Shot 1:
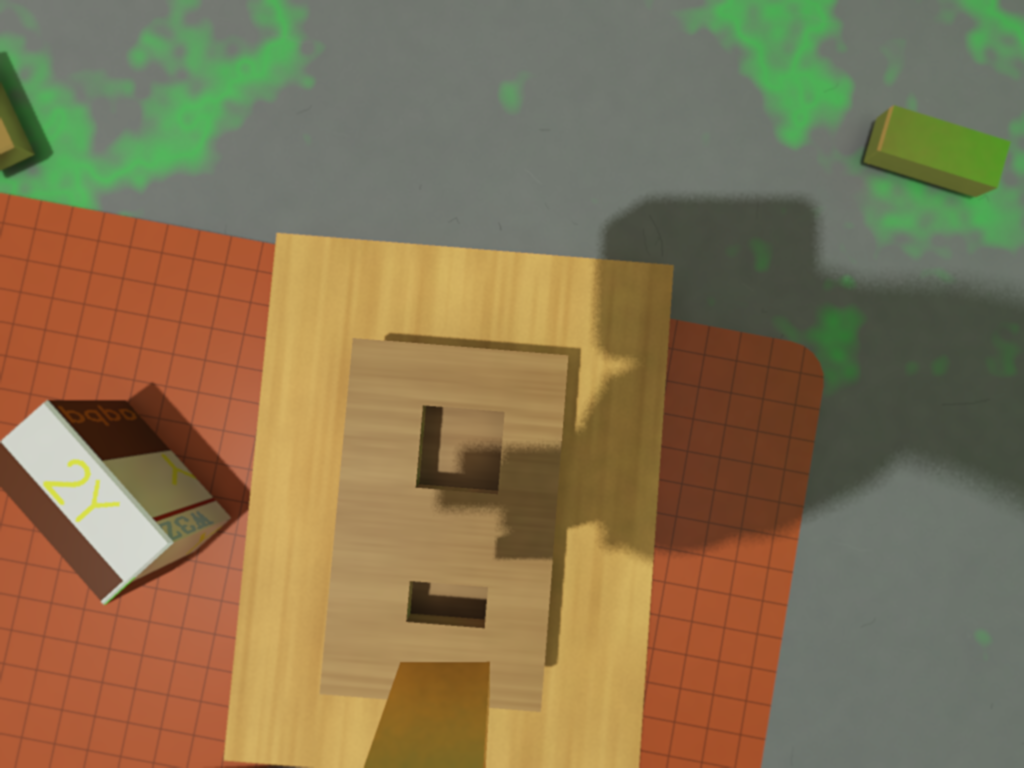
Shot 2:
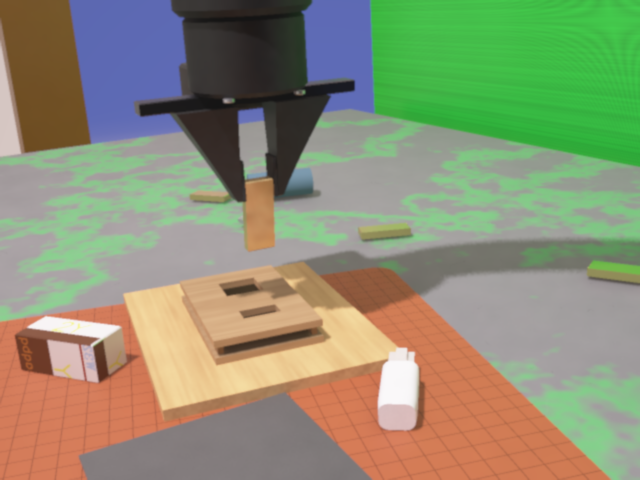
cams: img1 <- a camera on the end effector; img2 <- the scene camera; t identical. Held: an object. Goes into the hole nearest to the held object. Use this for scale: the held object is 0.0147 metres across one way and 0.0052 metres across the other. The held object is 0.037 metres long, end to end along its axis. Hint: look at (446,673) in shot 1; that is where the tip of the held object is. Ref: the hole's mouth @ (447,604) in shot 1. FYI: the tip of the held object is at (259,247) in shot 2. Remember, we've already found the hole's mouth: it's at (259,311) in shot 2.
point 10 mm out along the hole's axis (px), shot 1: (439,629)
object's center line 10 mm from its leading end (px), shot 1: (434,734)
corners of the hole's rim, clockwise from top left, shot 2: (238,311), (275,304), (281,311), (243,318)
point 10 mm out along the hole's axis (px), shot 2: (258,293)
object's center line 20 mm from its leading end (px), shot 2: (258,211)
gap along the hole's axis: 32 mm
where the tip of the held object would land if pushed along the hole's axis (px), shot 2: (264,305)
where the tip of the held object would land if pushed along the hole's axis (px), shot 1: (467,580)

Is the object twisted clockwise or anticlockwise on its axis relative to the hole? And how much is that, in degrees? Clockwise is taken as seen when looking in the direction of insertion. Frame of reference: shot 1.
anticlockwise, 5°

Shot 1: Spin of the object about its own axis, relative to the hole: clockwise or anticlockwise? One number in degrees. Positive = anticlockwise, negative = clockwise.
+5

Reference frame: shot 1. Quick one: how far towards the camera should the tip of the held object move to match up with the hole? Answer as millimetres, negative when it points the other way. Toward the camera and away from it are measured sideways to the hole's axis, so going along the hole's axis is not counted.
-7

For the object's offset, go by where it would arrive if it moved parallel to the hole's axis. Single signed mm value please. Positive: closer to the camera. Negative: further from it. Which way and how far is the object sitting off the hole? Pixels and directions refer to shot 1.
7

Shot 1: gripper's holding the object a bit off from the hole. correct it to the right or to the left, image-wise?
to the left

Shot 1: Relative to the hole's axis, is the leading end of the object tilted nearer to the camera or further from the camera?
nearer

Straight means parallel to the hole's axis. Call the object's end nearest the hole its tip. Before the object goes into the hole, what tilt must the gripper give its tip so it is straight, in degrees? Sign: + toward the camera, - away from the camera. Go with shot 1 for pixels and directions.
-7°

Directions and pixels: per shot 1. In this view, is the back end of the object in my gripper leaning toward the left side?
No

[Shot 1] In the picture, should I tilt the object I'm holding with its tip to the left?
No
